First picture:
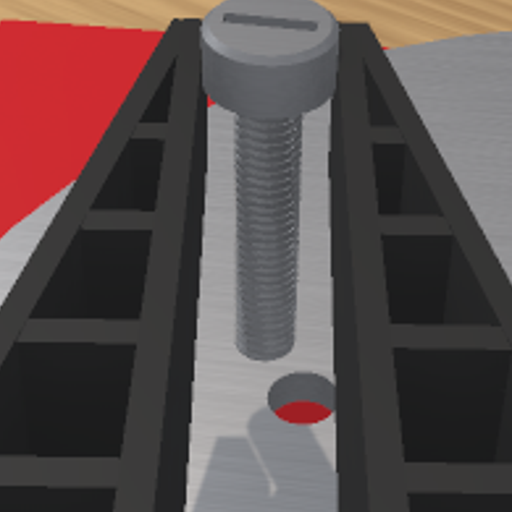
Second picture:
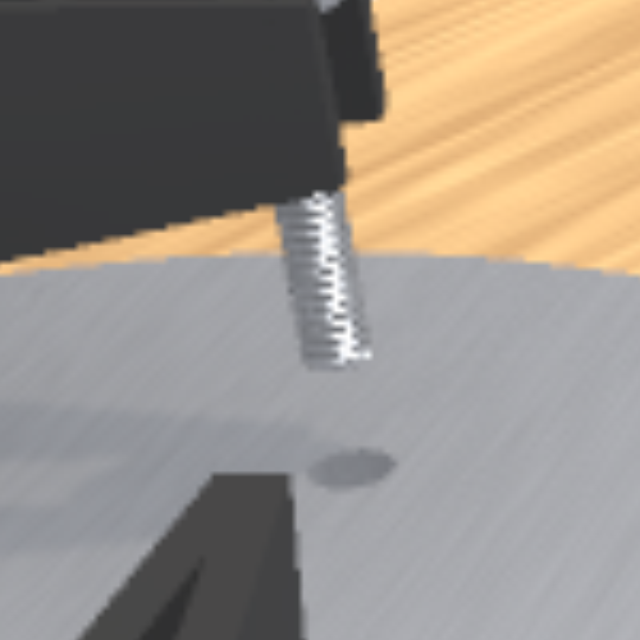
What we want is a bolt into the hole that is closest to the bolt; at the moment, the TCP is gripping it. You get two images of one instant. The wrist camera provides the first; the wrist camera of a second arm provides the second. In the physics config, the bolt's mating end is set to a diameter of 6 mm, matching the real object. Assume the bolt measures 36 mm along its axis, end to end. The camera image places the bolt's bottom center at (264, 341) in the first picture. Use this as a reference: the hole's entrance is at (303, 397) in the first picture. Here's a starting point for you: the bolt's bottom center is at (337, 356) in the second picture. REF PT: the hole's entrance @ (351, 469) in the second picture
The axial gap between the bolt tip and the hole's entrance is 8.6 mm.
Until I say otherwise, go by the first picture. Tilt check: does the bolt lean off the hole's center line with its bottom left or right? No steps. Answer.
left
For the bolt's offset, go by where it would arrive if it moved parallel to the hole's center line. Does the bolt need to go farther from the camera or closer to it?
Farther from the camera, by 0.7 mm.
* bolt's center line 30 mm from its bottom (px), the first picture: (269, 86)
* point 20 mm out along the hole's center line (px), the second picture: (312, 244)
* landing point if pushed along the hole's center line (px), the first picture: (266, 403)
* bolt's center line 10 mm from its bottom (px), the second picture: (317, 244)
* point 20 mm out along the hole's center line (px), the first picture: (302, 247)
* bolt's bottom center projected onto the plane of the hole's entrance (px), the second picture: (354, 449)
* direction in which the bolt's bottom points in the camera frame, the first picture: [-0.02, 0.80, 0.59]
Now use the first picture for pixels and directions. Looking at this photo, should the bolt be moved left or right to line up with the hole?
It should be moved right.
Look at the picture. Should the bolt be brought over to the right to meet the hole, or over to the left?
right
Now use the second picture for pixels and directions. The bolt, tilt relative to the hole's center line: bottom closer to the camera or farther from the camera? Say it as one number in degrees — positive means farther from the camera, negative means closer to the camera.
2
